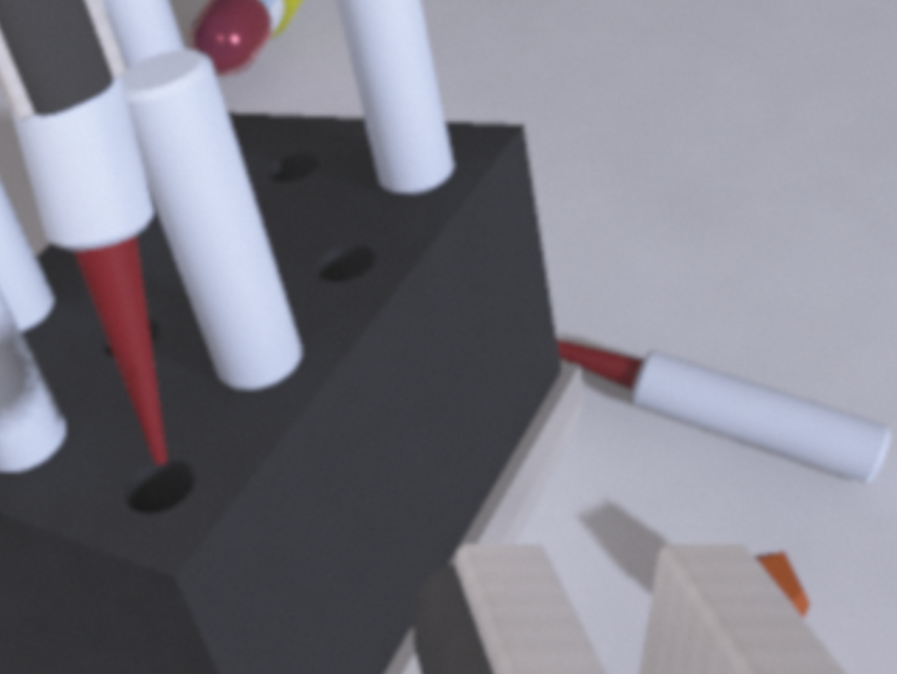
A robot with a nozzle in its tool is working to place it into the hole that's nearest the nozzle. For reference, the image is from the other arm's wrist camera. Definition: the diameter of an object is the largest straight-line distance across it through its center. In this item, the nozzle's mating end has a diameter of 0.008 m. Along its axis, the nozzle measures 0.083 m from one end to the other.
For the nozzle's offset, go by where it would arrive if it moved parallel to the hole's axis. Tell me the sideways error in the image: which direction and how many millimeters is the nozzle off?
Right, 1 mm

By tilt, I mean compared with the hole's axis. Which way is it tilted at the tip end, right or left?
left

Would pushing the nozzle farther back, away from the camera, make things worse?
No

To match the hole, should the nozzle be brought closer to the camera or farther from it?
Farther

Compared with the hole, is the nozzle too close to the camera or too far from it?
Too close

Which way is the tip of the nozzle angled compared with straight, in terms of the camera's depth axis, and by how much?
Toward the camera, 8°
